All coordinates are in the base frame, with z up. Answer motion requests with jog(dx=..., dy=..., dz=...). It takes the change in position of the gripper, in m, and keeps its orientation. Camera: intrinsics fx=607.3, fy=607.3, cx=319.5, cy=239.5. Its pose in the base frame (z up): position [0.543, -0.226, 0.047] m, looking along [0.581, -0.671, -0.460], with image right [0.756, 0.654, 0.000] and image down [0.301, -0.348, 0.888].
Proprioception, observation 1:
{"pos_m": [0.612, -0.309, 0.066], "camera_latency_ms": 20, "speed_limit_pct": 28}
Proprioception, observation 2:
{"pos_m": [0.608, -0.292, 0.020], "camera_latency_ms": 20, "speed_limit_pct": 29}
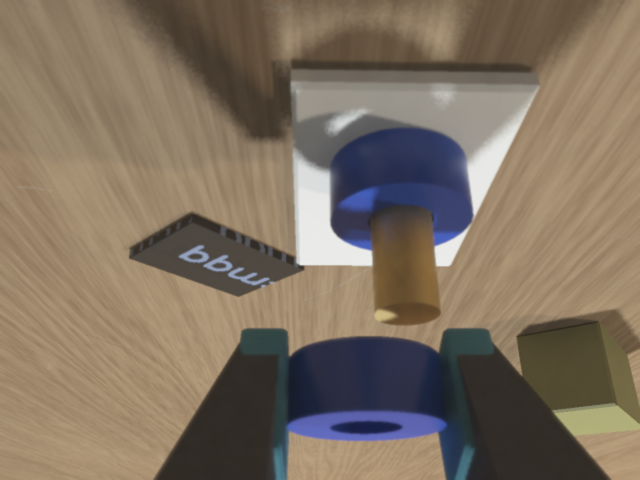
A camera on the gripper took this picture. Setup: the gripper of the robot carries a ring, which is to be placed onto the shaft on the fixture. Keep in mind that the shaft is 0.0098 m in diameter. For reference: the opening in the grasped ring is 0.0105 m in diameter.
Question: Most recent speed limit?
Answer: 29%

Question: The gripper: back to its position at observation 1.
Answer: jog(dx=0.004, dy=-0.017, dz=0.046)
